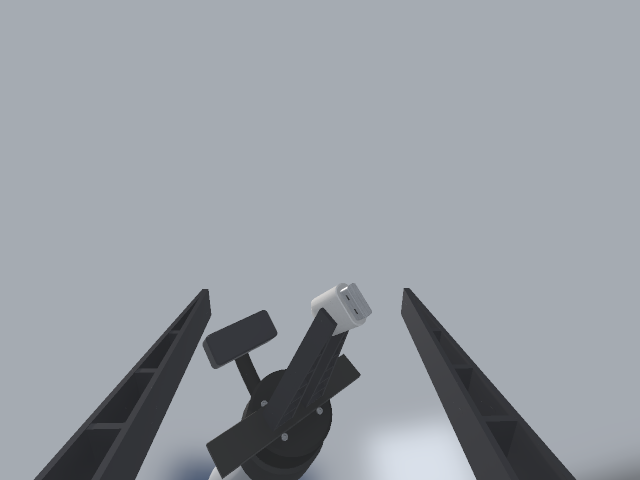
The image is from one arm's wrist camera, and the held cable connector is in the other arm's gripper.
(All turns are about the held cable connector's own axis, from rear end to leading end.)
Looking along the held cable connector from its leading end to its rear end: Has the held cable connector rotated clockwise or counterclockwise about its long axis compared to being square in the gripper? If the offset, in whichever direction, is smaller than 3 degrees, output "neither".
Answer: Counterclockwise

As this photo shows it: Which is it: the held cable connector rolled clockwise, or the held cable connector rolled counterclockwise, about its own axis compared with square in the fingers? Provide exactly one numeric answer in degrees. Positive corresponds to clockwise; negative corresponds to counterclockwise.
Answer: -5

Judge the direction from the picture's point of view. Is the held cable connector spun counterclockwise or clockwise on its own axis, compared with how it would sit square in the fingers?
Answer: Counterclockwise

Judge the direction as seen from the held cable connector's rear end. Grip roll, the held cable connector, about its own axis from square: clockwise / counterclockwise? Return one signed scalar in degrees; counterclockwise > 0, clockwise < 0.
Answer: -5
